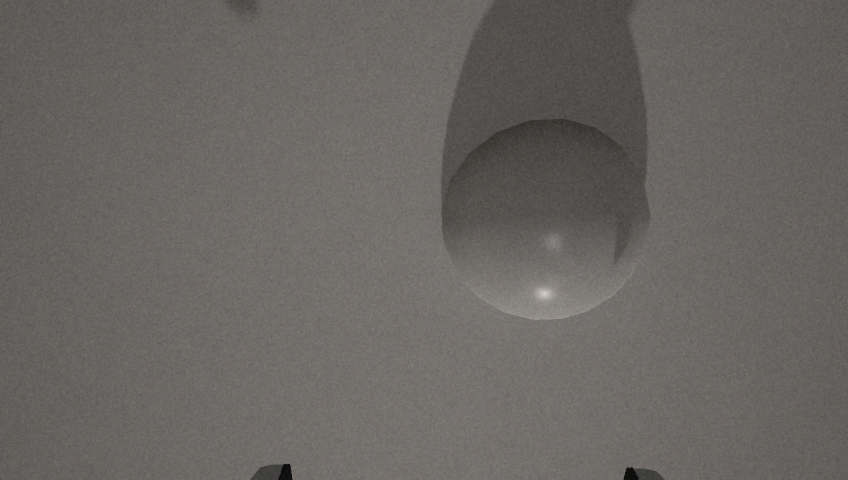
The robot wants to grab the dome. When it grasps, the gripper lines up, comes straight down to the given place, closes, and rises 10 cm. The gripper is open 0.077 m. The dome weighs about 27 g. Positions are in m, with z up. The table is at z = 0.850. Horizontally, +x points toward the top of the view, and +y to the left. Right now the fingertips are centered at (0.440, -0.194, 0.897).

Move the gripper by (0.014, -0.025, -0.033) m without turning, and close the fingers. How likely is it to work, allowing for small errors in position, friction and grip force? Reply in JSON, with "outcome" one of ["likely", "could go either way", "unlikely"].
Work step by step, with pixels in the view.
Open fingertips: (402, 335) and (678, 339)
Their height above the table: 0.014 m
Way in: clear.
Between the pads: nothing. They close 0.003 m to the side of it.
Answer: {"outcome": "unlikely"}
